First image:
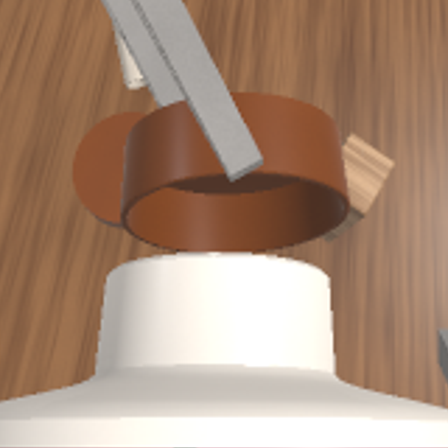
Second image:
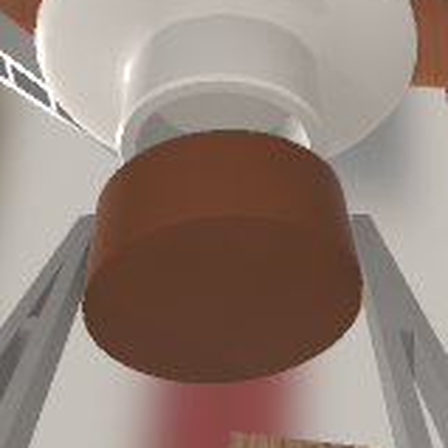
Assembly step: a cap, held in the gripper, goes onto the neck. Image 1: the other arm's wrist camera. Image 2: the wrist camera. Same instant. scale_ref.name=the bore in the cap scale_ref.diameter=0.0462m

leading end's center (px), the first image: (236, 218)
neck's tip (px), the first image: (218, 277)
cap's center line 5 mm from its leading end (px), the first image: (235, 195)
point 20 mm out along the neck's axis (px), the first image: (221, 178)
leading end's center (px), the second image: (221, 216)
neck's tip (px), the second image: (222, 151)
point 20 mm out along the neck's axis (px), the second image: (218, 251)
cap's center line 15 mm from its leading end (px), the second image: (224, 297)
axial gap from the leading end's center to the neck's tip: 11.5 mm
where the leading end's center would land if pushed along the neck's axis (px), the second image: (223, 161)
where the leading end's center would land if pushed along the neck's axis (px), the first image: (235, 277)
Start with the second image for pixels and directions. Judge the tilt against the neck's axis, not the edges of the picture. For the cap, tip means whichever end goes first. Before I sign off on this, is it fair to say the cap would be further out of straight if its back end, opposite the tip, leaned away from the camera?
No
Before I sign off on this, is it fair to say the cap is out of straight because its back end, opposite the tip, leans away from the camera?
No
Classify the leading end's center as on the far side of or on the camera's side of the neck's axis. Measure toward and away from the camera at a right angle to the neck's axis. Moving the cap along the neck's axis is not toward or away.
far side
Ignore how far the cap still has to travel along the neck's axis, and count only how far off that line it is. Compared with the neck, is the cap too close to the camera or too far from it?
Too far
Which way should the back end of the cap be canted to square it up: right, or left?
It should be canted left.
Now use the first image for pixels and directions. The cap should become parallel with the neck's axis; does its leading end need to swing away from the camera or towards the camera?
away
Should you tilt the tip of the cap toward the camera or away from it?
away
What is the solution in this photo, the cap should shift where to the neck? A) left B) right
A
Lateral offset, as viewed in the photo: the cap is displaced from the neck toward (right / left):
Right
